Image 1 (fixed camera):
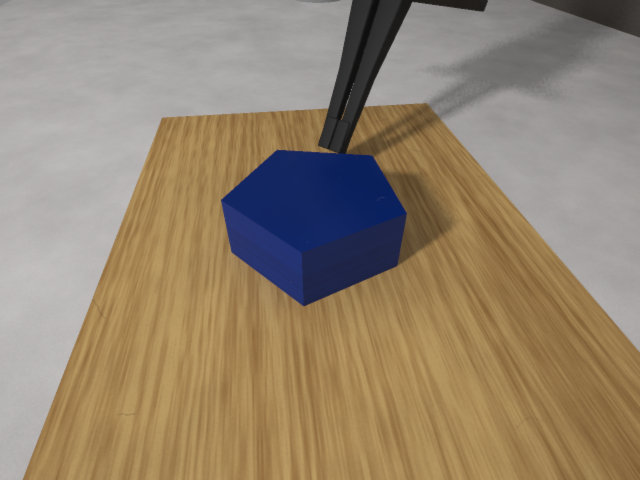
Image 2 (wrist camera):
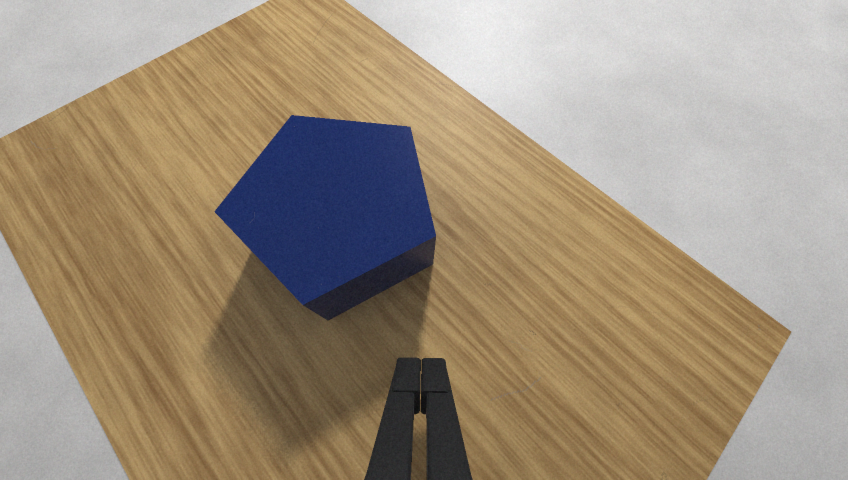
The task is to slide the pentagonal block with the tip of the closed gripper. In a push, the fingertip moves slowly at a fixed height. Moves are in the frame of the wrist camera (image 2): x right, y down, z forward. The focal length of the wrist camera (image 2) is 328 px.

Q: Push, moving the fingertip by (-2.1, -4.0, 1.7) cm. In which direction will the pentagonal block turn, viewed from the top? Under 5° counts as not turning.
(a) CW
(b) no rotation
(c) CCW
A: b
